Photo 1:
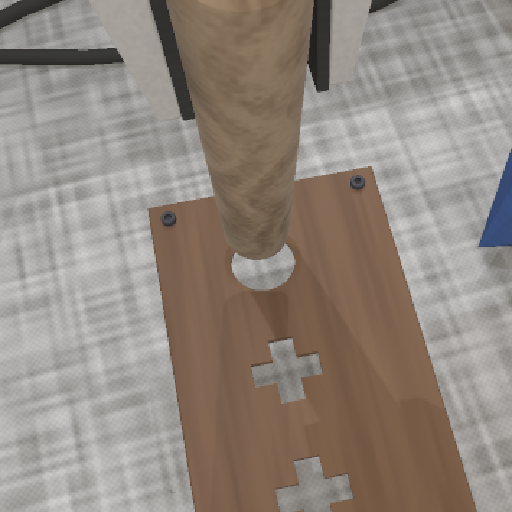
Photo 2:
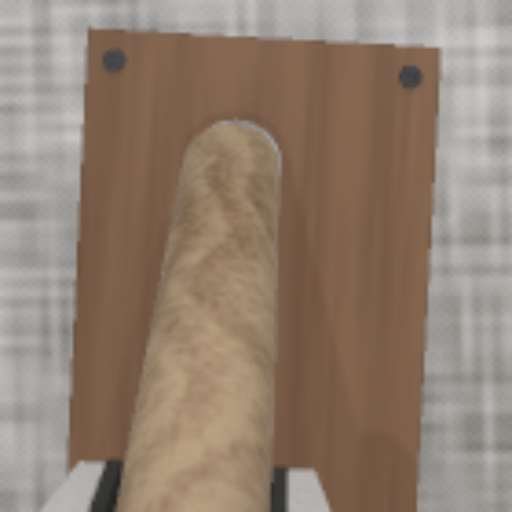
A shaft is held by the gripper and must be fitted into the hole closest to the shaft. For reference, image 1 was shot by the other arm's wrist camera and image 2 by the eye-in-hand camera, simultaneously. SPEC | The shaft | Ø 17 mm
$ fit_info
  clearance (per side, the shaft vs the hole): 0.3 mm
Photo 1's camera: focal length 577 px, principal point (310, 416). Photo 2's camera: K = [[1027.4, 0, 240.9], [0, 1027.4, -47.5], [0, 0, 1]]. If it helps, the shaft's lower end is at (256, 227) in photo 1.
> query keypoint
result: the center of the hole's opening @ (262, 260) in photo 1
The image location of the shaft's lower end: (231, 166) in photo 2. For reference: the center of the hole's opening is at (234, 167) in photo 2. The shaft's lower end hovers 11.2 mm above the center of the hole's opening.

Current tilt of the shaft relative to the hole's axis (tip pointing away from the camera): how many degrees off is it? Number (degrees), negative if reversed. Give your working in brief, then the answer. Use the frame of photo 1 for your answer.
Tip at (256, 227)
50 mm back along its center line: (249, 132)
If it were straight, that would be at (227, 50)
The difference has a component of 71.2 px toward the camera
At about 4.5 px/mm, that's 71.2 / 4.5 = 15.8 mm
Its back end leans asin(15.8 / 50) = 18° that way, so its tip points away from the camera
So: 18
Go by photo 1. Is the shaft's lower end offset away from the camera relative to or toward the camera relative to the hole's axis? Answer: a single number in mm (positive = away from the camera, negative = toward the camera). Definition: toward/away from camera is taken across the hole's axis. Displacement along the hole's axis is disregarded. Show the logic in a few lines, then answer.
Photo 1: tip at (256, 227), hole at (262, 260)
Photo 2: tip at (231, 166), hole at (234, 167)
Let g be the gap along the axis, d the offset away from photo 1's camera, and s the offset to the right in photo 1
s ≈ -0.2 mm
In photo 1 it looks 8.4 mm out along the axis: 0.55 g + 0.84 d = 8.4
In photo 2 it looks 0.0 mm out along the axis: 0.23 g - 0.96 d - 0.14 s = 0.0
Solving: g = 11.1 mm, d = 2.7 mm
So: 2.7
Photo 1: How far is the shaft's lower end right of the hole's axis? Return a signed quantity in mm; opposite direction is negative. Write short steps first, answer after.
Tip at (256, 227), hole at (262, 260)
Gap along the axis ≈ 11.2 mm
Pushed straight in, it lands at (260, 252)
Its miss has a component of 0.8 px left
Scale that way ≈ 3.63 px/mm
Offset = 0.8 / 3.63 = 0.2 mm
So: -0.2
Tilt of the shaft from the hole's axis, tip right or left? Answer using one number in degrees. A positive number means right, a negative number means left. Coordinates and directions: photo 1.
-2
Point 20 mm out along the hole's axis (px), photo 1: (255, 213)
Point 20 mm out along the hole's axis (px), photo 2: (228, 194)
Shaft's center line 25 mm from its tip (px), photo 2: (222, 254)
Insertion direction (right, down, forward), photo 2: [0.05, -0.02, 1.00]
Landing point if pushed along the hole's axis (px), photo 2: (235, 153)
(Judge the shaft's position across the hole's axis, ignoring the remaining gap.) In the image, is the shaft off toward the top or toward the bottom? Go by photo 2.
Top
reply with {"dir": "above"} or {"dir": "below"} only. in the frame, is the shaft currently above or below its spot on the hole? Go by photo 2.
{"dir": "above"}
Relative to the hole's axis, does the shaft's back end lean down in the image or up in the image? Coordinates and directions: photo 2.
Down
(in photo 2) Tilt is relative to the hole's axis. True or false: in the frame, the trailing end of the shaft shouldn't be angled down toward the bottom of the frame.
True
